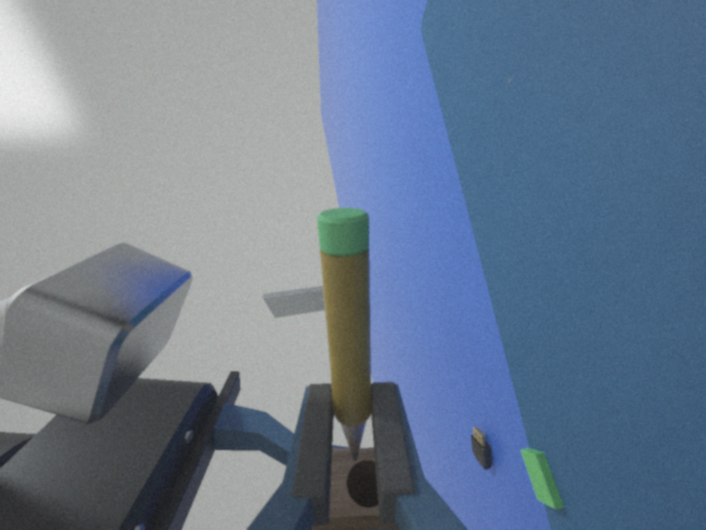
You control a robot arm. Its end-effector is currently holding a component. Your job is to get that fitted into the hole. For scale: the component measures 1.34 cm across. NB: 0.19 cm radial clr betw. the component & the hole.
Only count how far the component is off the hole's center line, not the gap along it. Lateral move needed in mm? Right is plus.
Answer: 4.7 mm
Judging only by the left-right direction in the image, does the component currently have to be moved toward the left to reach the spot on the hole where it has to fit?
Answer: No
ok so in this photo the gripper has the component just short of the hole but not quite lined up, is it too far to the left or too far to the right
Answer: too far to the left
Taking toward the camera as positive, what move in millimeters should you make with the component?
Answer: 1.7 mm
